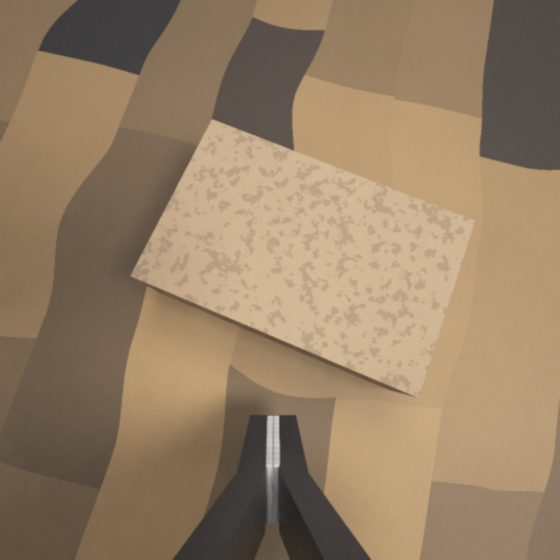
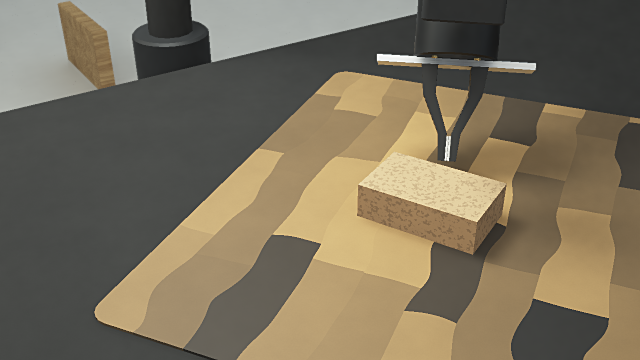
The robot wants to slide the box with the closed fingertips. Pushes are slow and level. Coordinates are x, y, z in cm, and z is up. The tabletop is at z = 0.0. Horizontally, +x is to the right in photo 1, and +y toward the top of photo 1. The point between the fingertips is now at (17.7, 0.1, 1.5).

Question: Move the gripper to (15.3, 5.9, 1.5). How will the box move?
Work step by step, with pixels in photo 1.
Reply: The push goes from (272, 441) to (206, 265).
In photo 1, it goes mostly up.
The center of mass is at (303, 259).
The push's line passes left of the center of mass.
Pushing up, left of the center of mass, turns it clockwise.
Answer: It slides, and turns clockwise by about 25° (seen from above).
